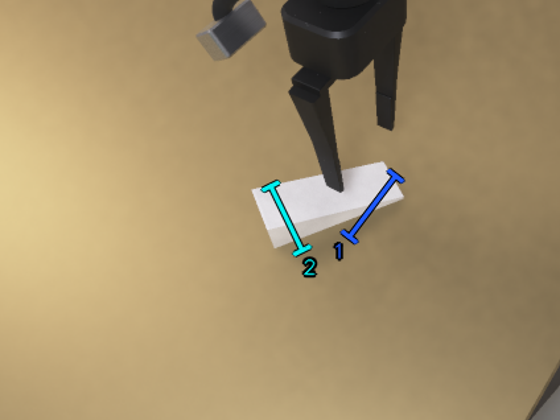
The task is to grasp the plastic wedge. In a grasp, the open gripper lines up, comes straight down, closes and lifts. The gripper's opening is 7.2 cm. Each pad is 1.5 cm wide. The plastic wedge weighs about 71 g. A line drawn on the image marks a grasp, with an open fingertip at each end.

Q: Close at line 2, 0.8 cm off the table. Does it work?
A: Yes.
